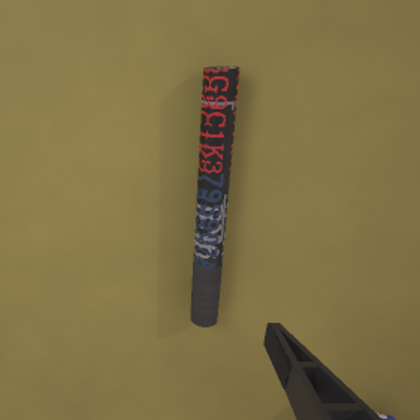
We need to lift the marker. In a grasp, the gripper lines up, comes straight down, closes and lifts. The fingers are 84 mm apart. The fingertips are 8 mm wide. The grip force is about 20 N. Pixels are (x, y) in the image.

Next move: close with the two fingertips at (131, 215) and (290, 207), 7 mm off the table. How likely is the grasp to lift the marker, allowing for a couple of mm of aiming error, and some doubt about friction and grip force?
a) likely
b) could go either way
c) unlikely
a
